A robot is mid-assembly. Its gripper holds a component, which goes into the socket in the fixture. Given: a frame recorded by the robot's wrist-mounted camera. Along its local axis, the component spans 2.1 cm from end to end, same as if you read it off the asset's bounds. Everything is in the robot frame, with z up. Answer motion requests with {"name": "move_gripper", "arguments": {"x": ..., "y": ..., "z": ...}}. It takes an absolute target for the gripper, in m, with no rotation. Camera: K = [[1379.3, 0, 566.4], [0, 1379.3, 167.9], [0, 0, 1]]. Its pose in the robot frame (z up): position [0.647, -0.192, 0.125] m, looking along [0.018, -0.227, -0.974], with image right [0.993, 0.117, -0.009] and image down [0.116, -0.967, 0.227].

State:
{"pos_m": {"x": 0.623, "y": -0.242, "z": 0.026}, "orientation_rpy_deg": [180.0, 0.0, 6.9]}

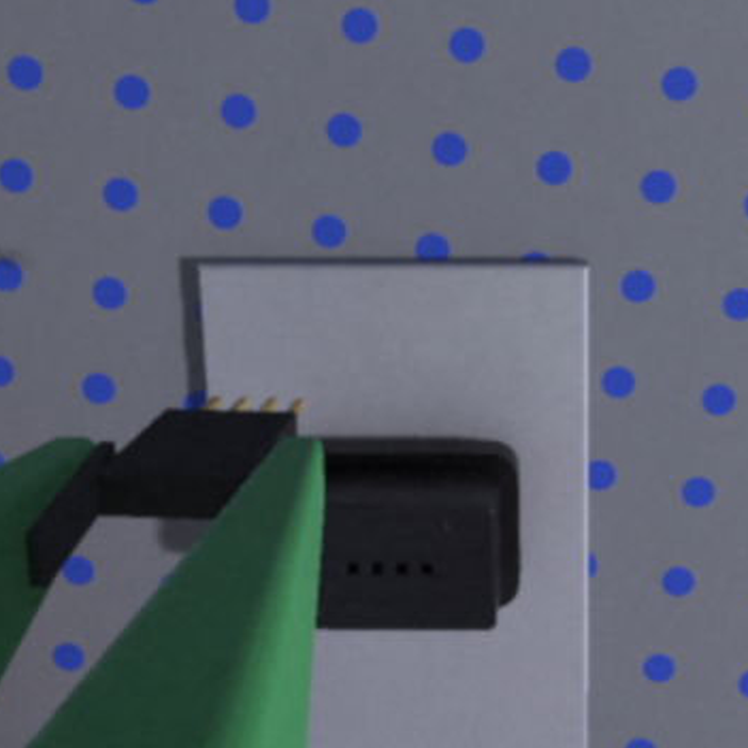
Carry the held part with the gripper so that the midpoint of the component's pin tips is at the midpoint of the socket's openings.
{"name": "move_gripper", "arguments": {"x": 0.635, "y": -0.265, "z": 0.013}}
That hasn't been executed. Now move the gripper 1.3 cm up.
{"name": "move_gripper", "arguments": {"x": 0.623, "y": -0.242, "z": 0.039}}
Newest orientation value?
[180.0, 0.0, 6.9]
